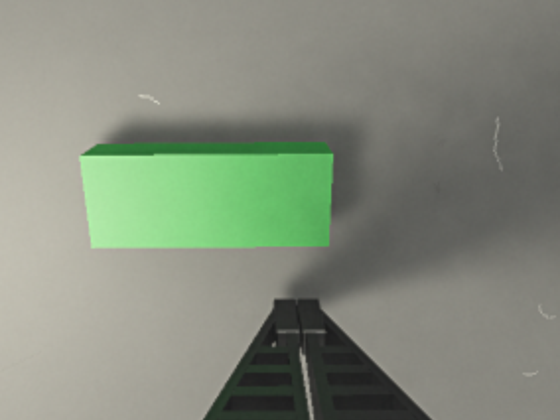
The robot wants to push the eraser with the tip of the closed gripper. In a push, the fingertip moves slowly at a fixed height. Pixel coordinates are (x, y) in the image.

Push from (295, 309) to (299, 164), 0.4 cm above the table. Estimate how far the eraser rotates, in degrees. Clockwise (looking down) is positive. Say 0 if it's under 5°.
-34
